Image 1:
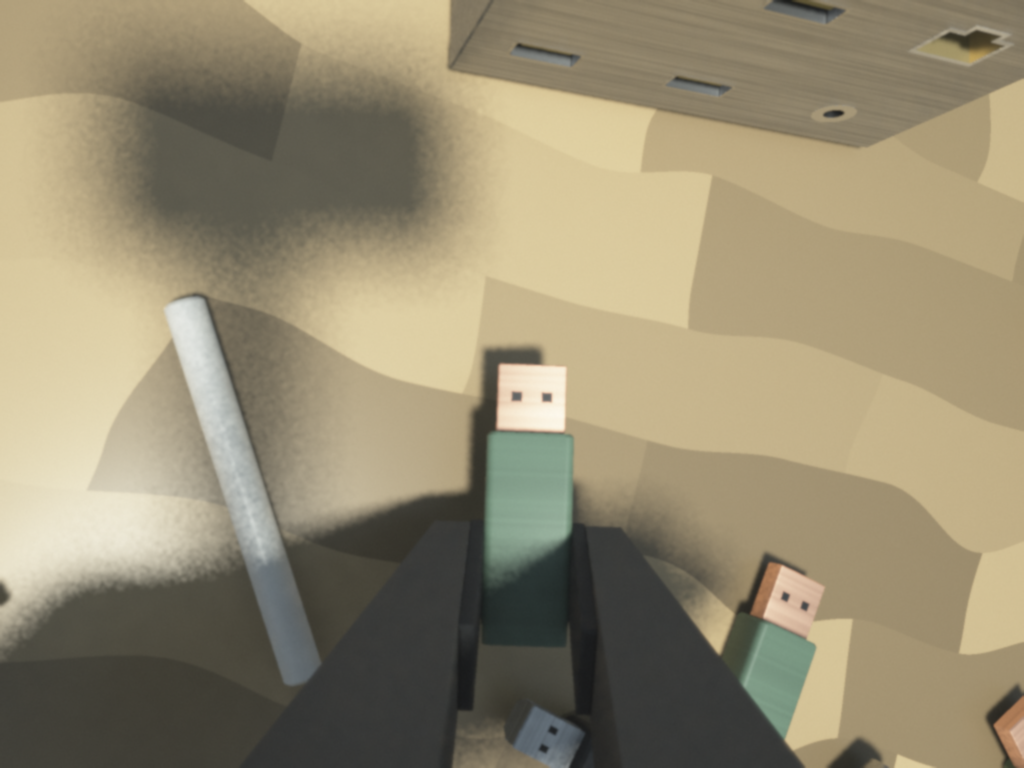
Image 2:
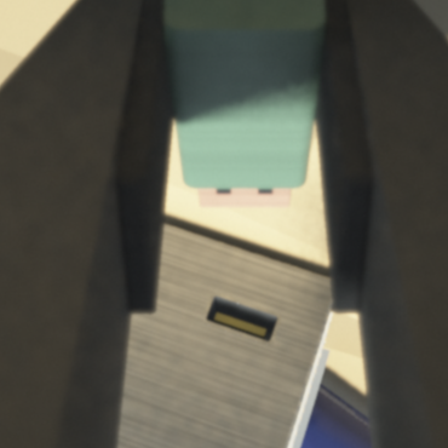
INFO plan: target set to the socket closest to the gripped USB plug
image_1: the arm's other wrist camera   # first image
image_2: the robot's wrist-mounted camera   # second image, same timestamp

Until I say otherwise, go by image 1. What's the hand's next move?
Twist the gripped USB plug 19° clockwise, as seen from its rear end. Then slide it straight in.
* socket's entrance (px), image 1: [545, 55]
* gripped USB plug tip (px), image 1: [532, 365]
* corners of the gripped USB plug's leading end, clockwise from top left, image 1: [498, 363], [567, 365], [565, 368], [499, 366]
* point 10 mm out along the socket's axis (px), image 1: [543, 108]
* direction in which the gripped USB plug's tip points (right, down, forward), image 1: [0.03, -1.00, 0.08]
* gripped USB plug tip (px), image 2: [244, 192]
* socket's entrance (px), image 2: [241, 318]
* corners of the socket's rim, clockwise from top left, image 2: [214, 295], [278, 316], [269, 342], [205, 320]
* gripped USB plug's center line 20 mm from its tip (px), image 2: [244, 124]
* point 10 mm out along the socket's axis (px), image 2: [242, 301]
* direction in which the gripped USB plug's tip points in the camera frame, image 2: [0.00, 0.47, 0.88]
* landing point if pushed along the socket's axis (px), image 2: [242, 318]
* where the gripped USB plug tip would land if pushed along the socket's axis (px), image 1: [545, 55]
